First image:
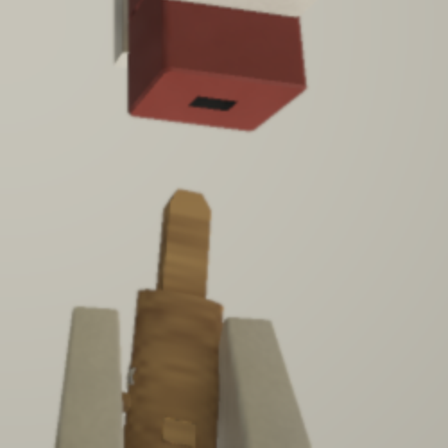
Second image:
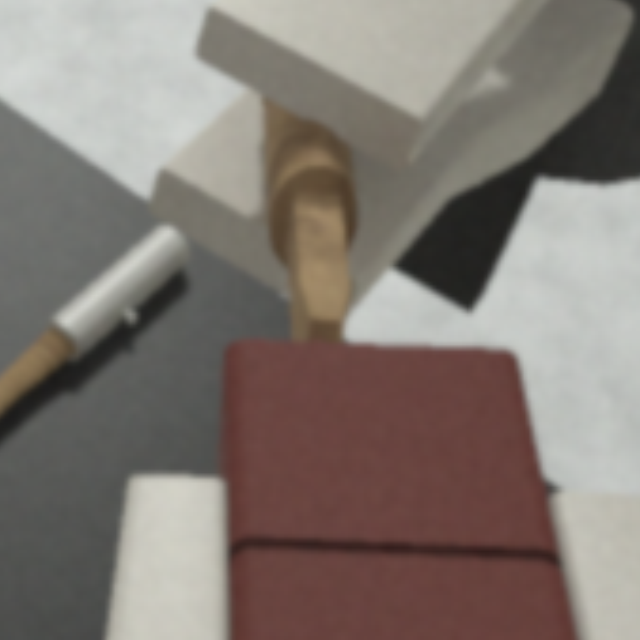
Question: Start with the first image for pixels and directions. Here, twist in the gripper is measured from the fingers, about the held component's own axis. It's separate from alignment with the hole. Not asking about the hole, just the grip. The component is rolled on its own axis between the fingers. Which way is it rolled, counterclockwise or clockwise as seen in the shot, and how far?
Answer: Clockwise, 9°
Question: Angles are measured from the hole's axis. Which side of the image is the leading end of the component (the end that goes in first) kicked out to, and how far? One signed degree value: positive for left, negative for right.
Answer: -5°
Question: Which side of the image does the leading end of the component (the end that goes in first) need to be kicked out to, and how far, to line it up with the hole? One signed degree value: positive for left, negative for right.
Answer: 5°
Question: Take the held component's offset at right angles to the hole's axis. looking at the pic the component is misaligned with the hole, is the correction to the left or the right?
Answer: to the right
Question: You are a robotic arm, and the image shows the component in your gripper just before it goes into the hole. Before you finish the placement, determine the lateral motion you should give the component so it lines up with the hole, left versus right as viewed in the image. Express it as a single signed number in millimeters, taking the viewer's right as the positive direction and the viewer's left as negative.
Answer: +3.4 mm
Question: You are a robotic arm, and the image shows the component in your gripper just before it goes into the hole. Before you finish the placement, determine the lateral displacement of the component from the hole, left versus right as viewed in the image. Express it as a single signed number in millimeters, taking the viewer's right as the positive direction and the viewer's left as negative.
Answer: -3.4 mm
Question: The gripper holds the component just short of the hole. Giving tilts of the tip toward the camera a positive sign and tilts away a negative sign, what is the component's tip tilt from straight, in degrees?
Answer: -3°
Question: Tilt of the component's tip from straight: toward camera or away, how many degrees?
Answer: Away, 3°
